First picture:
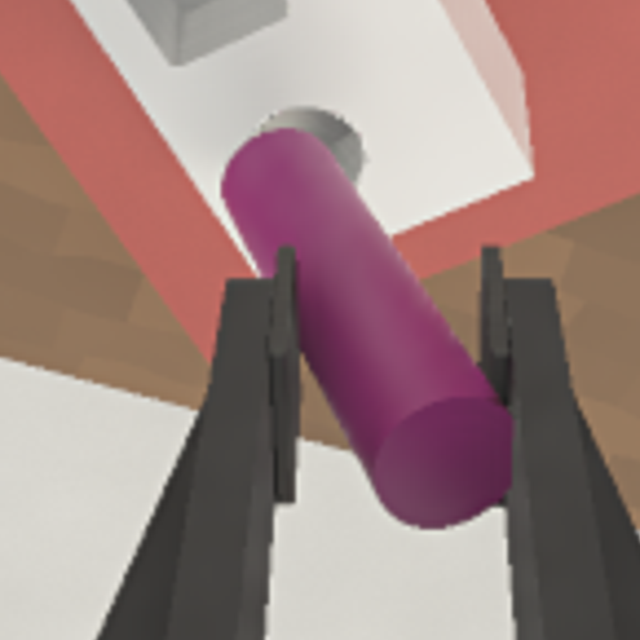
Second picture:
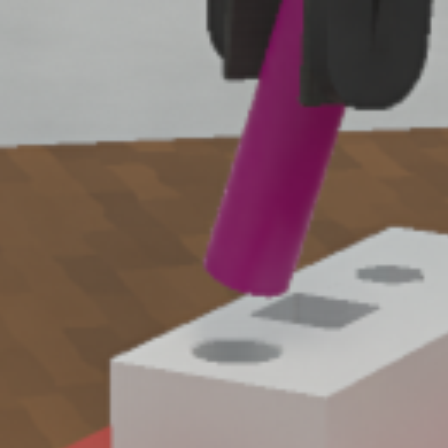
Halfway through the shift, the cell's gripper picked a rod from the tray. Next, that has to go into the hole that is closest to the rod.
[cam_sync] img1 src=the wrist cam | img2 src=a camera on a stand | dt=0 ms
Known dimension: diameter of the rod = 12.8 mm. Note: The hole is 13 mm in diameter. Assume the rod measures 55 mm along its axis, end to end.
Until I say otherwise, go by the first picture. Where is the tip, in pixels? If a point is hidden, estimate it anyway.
[279, 183]

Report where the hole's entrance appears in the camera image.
[305, 159]

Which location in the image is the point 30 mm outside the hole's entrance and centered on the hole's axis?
[295, 323]

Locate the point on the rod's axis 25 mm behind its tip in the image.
[345, 292]

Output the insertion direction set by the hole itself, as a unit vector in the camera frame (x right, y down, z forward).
[0.05, -0.60, 0.80]

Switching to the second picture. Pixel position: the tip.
[246, 274]

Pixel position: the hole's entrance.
[236, 350]

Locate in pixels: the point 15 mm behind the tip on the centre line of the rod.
[275, 181]

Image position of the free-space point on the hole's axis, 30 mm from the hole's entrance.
[235, 142]

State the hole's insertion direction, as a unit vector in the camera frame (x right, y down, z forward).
[-0.04, 0.90, 0.43]

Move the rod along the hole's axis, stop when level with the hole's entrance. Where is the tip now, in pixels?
[246, 342]

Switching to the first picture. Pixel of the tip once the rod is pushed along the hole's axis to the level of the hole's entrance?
[283, 133]

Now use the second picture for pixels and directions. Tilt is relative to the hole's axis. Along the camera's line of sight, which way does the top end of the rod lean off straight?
Toward the camera

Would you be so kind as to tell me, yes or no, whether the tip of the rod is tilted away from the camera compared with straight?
Yes

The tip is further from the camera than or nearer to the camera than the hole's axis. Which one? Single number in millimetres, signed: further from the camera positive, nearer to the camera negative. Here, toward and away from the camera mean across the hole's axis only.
3.9

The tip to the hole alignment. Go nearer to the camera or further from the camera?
Nearer
